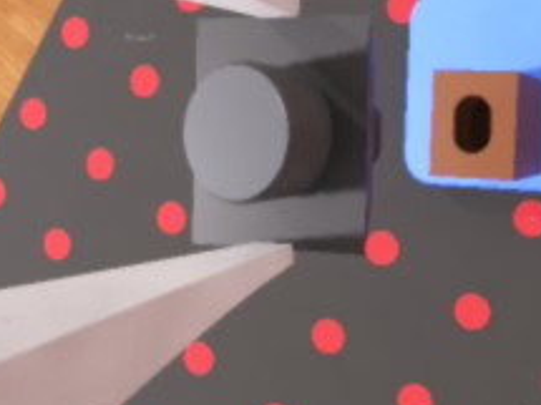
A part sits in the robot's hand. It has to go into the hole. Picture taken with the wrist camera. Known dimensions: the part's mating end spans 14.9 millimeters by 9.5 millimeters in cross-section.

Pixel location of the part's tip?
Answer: (360, 133)
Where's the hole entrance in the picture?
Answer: (472, 124)
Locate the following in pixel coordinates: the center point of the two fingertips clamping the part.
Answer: (282, 130)
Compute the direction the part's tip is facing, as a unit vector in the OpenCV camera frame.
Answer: [0.34, 0.01, 0.94]
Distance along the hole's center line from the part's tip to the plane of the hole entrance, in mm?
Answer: Hard to tell when looking along the axis: roughly 35 to 60 mm. A side view would help.
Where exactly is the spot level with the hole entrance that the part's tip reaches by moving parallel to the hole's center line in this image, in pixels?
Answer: (430, 134)
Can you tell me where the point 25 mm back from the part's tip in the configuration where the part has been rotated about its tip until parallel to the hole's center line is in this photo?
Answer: (314, 132)
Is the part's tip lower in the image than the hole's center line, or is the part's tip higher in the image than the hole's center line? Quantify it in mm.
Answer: 2.6 mm lower
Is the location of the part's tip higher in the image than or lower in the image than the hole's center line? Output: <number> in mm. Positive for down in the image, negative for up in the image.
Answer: 2.6
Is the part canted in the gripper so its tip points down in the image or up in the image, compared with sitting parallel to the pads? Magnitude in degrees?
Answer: 0.2 deg up
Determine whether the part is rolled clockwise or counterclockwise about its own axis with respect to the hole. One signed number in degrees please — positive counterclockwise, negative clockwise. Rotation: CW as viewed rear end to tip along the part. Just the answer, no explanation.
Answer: 1.2
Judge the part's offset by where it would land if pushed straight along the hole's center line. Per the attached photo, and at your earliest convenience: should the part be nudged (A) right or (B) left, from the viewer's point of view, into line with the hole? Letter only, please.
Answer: A
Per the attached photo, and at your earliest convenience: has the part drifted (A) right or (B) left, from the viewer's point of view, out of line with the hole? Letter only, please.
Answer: B
